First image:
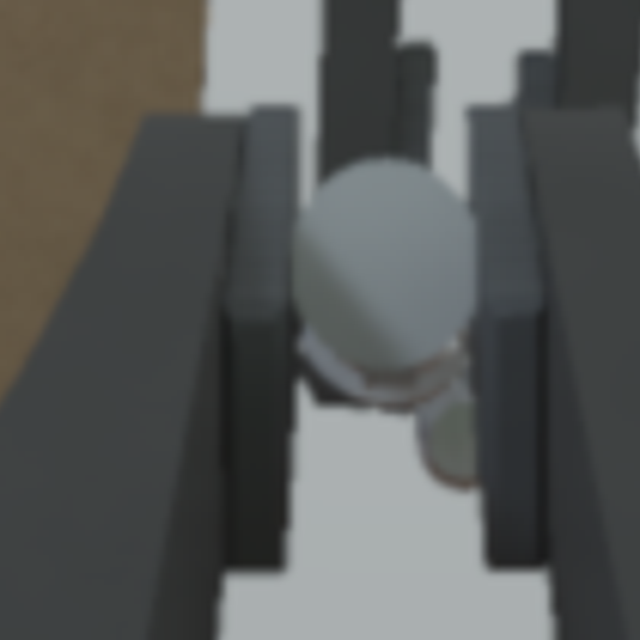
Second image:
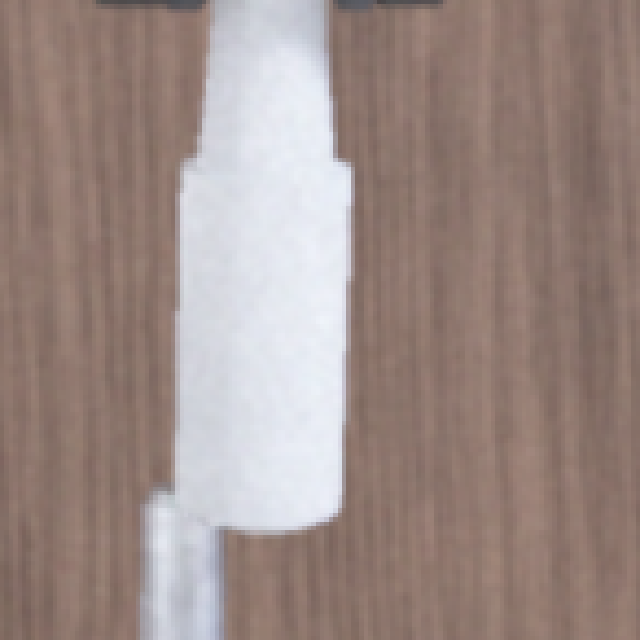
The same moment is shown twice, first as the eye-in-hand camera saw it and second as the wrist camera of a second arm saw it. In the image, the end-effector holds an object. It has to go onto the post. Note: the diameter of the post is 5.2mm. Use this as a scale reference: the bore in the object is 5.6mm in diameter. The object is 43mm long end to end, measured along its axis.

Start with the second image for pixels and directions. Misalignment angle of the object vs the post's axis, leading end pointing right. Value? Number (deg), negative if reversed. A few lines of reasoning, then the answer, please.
Leading end at (257, 504)
20 mm back along its center line: (265, 159)
If it were straight, that would be at (259, 155)
The difference has a component of 5.7 px right
At about 17.84 px/mm, that's 5.7 / 17.84 = 0.3 mm
Its back end leans asin(0.3 / 20) = 1° that way, so its leading end points left
So: -1

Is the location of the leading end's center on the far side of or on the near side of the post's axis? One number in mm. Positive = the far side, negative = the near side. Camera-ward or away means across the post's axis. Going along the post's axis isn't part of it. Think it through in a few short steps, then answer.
Leading end at (257, 504), post at (184, 488)
Gap along the axis ≈ 0.6 mm
Pushed straight on, it lands at (257, 514)
Its miss has a component of 25.8 px to the near side
Scale that way ≈ 4.28 px/mm
Offset = 25.8 / 4.28 = 6.0 mm
So: -6.0

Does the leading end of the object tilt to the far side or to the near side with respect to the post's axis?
far side
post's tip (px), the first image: (464, 440)
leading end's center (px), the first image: (395, 310)
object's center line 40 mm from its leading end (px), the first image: (387, 268)
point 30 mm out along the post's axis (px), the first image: (480, 512)
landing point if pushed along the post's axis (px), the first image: (395, 309)
